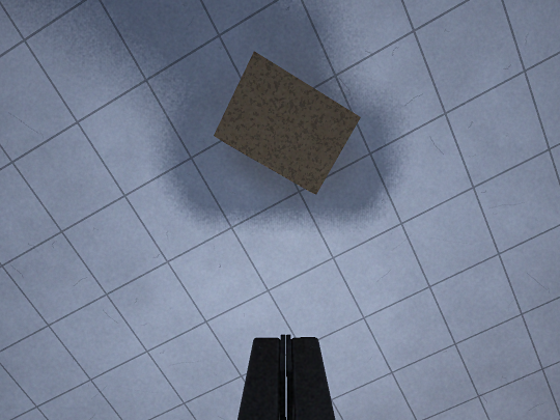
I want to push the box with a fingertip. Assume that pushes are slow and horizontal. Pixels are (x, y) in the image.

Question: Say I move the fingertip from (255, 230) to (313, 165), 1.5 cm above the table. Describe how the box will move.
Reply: It slides, and turns counterclockwise by about 30° (seen from above).
